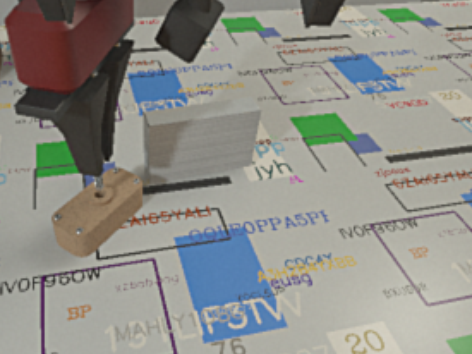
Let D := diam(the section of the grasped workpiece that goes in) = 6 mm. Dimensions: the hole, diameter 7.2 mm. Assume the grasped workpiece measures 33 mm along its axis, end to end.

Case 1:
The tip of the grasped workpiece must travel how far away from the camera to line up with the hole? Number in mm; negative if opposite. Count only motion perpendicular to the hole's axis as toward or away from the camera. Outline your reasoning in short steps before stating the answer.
Tip at (99, 186), hole at (99, 193)
Gap along the axis ≈ 6.4 mm
Pushed straight in, it lands at (100, 193)
Its miss has a component of 0.5 px towards the camera
Scale that way ≈ 0.99 px/mm
Offset = 0.5 / 0.99 = 0.5 mm
Answer: +0.5
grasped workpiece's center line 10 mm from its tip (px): (98, 178)
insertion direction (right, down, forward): [-0.04, 0.73, 0.68]
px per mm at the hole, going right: 1.5
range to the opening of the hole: 31.8 cm
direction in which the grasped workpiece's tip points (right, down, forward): [-0.10, 0.56, 0.83]
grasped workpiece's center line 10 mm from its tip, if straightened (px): (97, 175)
